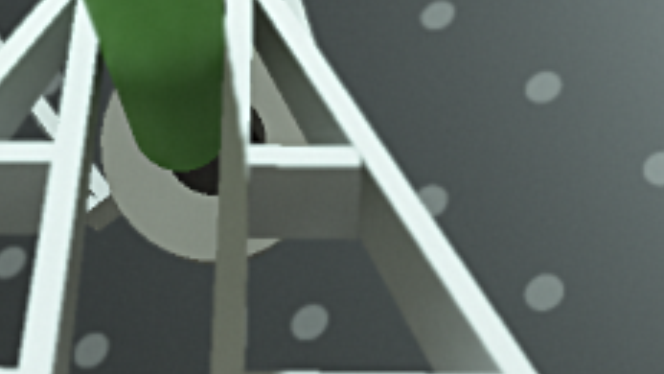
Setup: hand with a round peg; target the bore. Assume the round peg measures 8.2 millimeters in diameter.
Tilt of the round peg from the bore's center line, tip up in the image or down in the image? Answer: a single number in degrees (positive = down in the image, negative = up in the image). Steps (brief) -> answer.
Tip at (181, 120)
30 mm back along its center line: (166, 52)
If it were straight, that would be at (167, 84)
The difference has a component of 32.2 px up in the image
At about 14.93 px/mm, that's 32.2 / 14.93 = 2.2 mm
Its back end leans asin(2.2 / 30) = 4° that way, so its tip points down in the image
=> +4

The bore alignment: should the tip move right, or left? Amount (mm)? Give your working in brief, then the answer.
Tip at (181, 120), bore at (215, 142)
Gap along the axis ≈ 29.4 mm
Pushed straight in, it lands at (190, 144)
Its miss has a component of 24.3 px left
Scale that way ≈ 10.5 px/mm
Offset = 24.3 / 10.5 = 2.3 mm
=> right, 2.3 mm
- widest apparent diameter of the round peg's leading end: 102 px
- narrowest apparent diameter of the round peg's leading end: 99 px
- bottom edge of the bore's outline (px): (214, 195)
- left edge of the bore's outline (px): (163, 142)
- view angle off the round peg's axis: 9 deg
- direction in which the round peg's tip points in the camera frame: [-0.01, 0.35, 0.94]
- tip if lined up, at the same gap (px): (209, 117)
